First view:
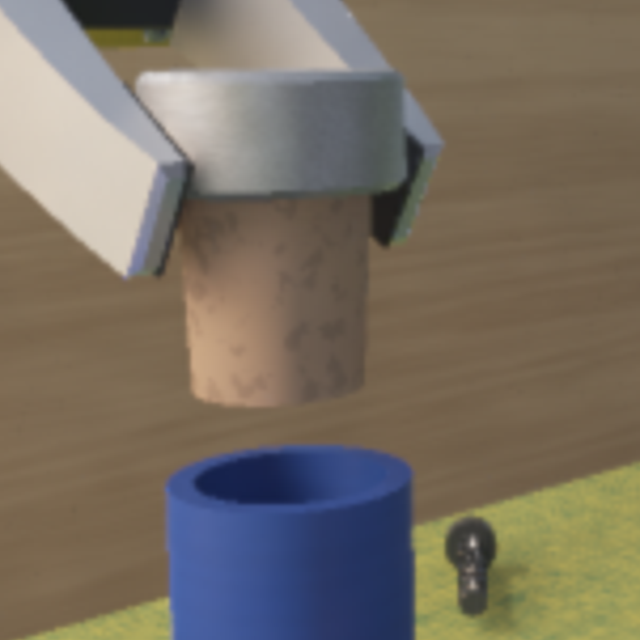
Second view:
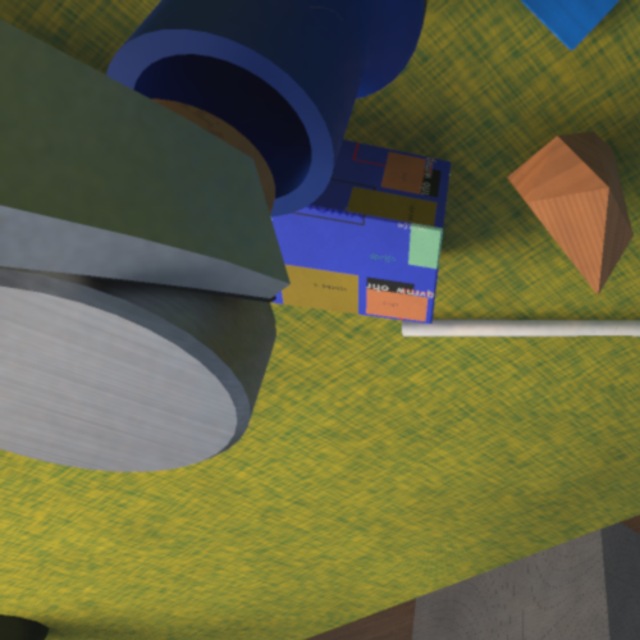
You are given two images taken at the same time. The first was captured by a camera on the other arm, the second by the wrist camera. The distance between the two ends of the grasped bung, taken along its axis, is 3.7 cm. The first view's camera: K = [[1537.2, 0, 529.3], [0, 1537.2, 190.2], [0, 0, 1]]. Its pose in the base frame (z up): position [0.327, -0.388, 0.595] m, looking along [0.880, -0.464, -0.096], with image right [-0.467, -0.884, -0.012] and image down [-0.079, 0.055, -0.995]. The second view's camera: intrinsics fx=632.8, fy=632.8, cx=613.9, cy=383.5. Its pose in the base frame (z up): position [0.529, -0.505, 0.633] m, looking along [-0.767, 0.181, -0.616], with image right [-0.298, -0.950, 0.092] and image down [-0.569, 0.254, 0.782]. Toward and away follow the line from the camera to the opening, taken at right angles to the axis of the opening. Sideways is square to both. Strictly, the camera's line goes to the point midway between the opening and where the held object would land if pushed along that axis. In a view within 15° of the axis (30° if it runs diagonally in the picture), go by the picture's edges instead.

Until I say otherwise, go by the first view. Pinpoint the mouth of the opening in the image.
(290, 476)

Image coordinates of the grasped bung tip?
(279, 386)

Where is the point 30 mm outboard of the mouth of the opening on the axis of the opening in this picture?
(284, 221)

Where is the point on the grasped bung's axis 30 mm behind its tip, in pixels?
(272, 129)

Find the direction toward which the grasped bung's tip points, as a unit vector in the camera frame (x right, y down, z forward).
[0.01, 1.00, 0.10]

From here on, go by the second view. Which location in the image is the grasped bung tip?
(192, 172)

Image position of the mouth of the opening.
(226, 134)

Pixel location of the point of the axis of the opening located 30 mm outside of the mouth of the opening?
(150, 277)

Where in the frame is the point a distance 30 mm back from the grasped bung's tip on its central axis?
(98, 342)

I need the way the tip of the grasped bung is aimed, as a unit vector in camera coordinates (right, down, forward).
[-0.09, -0.78, 0.62]

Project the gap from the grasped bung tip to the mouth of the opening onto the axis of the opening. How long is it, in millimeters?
10.6 mm

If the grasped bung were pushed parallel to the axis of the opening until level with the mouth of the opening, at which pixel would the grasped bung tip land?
(216, 129)

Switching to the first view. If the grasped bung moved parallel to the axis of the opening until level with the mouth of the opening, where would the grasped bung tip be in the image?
(282, 474)

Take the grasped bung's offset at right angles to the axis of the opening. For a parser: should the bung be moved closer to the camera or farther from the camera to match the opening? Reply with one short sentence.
It should be moved closer to the camera.

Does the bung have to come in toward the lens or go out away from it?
in
